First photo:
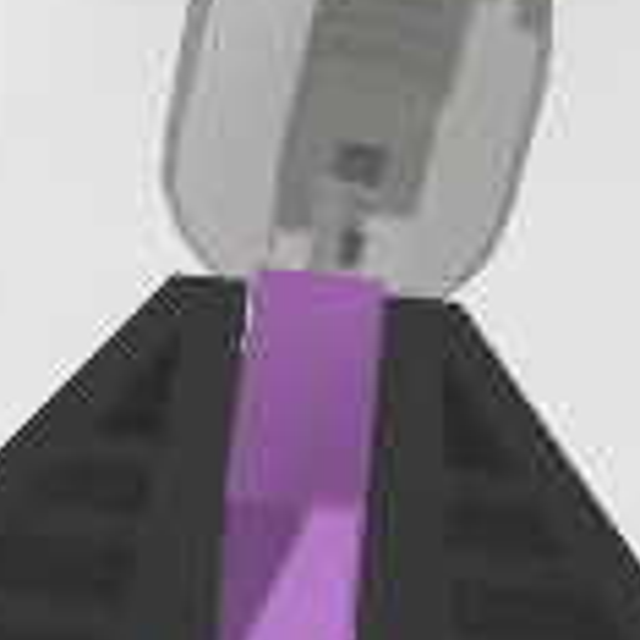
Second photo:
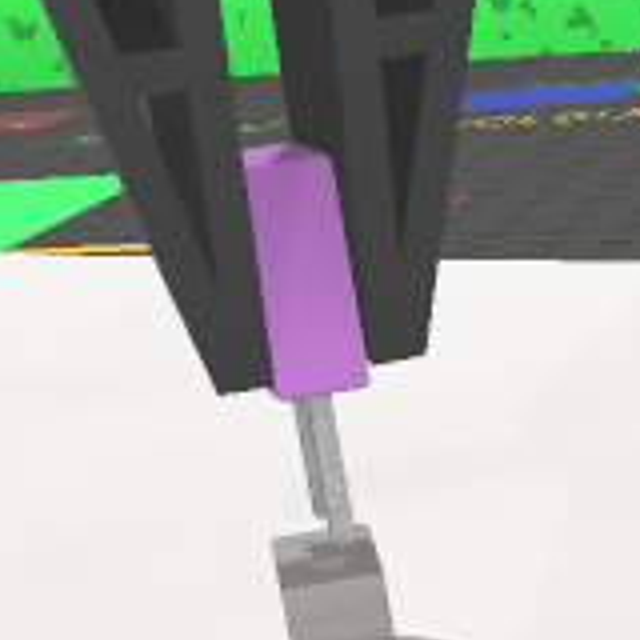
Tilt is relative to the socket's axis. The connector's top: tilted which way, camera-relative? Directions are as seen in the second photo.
Away from the camera.
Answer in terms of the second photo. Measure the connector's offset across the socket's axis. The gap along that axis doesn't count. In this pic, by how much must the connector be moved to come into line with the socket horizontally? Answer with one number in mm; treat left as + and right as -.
+1.0 mm
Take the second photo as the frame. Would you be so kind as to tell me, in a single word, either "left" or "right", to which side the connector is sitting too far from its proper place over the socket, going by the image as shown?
right
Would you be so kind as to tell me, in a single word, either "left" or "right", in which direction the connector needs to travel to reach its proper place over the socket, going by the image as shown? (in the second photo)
left
